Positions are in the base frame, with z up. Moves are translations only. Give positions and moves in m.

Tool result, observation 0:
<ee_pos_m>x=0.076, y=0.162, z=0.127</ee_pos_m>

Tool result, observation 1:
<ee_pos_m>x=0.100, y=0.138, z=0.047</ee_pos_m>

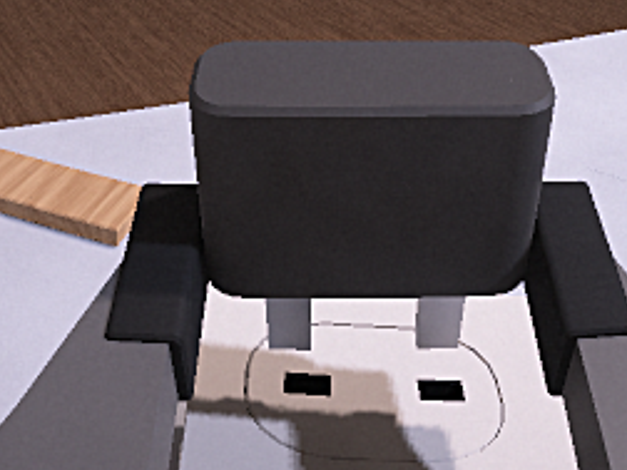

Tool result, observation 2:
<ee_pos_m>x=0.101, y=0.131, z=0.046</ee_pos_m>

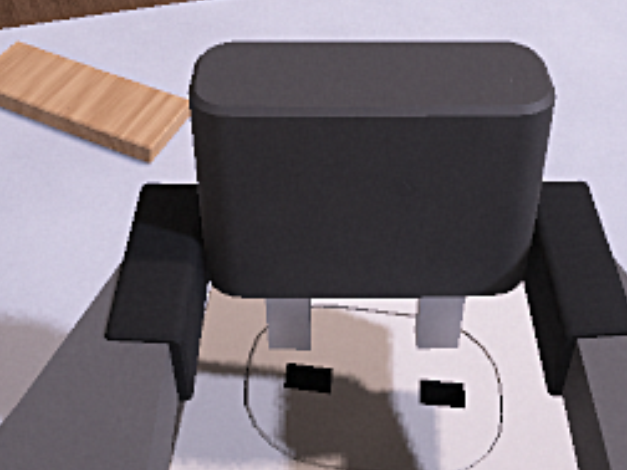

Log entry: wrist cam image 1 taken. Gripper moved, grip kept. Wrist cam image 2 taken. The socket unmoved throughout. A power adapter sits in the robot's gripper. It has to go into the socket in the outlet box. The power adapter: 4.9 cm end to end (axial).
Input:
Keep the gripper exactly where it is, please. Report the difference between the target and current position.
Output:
x=0.000, y=0.000, z=0.000
